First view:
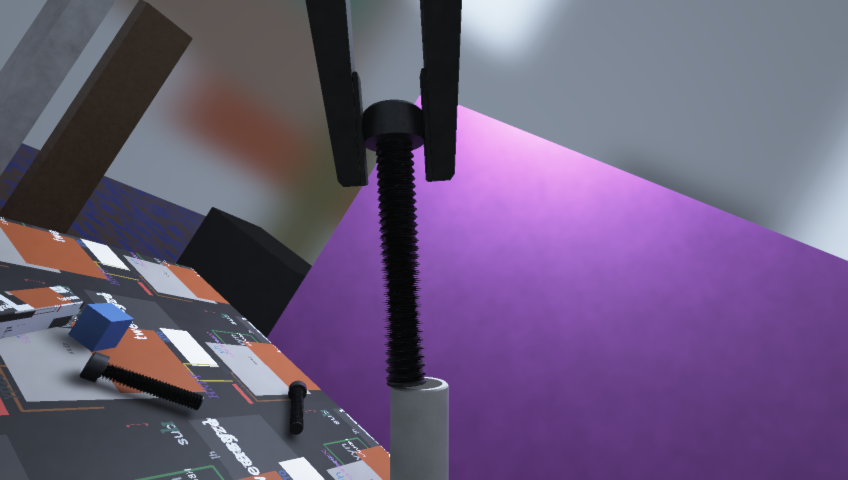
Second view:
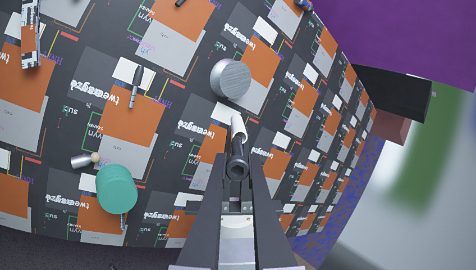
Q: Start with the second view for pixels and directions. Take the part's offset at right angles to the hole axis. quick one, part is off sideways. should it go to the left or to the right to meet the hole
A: to the right

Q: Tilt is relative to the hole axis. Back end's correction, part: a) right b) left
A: a

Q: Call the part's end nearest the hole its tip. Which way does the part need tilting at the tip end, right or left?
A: Left

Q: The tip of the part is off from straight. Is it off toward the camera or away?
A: away

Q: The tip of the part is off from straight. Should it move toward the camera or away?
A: toward

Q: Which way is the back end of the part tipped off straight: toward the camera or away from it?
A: The back end is tipped toward the camera.

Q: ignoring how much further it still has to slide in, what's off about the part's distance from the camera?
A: it's too far

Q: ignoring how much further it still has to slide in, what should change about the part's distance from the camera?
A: make it closer

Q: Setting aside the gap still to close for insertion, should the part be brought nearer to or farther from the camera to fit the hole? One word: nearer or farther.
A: nearer
